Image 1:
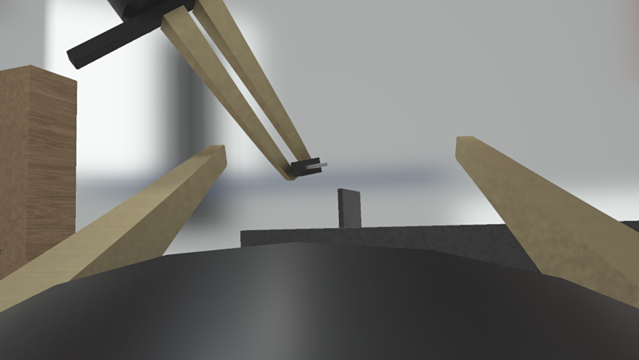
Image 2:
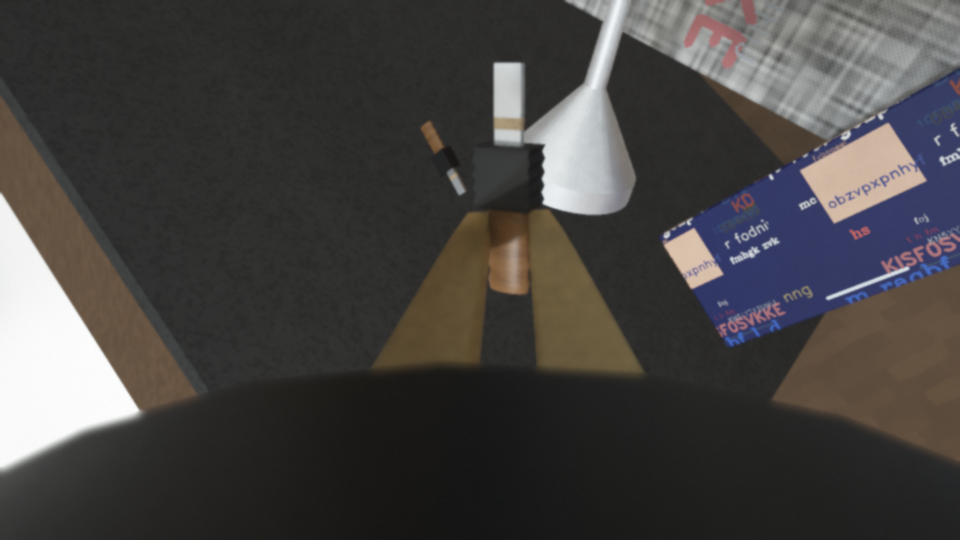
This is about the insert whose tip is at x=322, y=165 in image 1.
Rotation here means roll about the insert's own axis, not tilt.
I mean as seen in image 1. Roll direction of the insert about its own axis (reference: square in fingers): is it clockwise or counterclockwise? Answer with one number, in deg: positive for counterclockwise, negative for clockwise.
-25
